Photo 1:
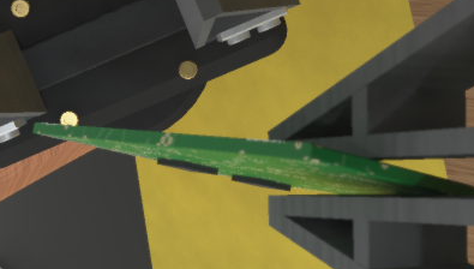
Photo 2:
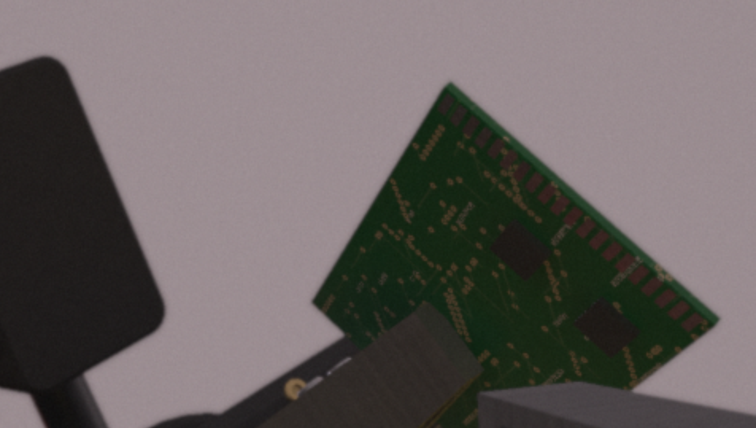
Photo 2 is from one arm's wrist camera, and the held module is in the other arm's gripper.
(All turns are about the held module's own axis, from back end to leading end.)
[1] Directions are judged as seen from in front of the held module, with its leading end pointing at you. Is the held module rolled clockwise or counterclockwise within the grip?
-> counterclockwise
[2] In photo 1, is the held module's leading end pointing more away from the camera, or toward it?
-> away
